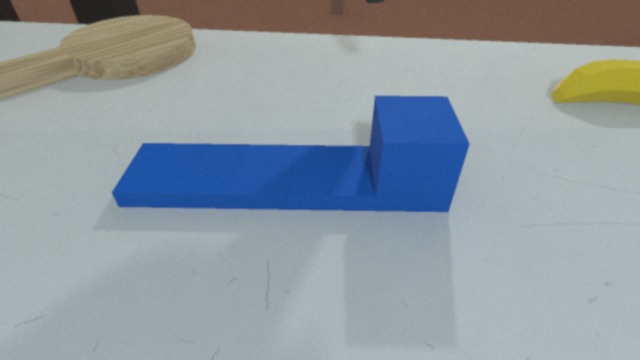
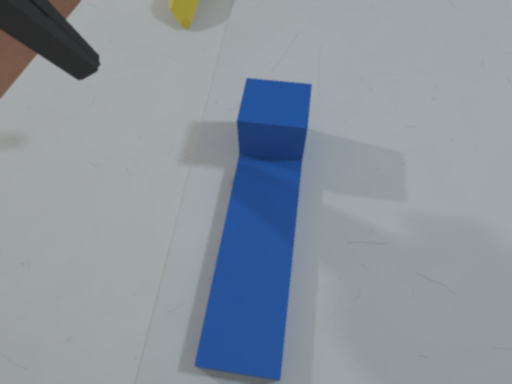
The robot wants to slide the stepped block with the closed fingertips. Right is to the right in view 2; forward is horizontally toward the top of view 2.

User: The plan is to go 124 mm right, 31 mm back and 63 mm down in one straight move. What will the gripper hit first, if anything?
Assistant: The stepped block
